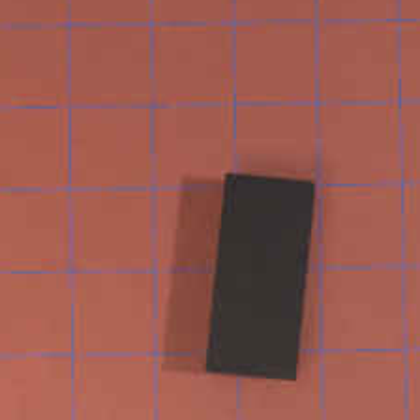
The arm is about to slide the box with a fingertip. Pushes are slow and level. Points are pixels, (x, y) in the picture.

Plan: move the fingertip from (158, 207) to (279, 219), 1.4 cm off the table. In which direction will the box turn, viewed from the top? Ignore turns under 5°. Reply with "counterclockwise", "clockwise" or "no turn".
clockwise

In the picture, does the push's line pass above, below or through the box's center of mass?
Above it

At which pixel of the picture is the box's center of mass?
(261, 278)

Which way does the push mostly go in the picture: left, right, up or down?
right
